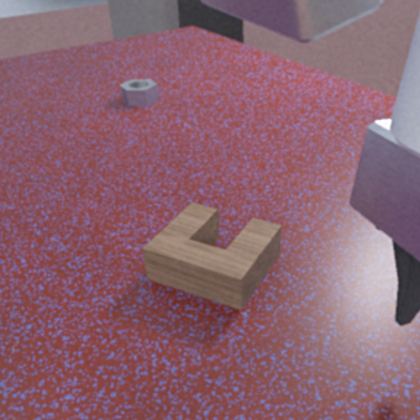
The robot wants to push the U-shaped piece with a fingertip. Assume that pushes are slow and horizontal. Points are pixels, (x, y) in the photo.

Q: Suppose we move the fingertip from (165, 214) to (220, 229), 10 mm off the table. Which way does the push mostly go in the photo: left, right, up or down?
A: right

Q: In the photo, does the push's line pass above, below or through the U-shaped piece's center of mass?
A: Above it

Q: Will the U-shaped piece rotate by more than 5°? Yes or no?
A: Yes
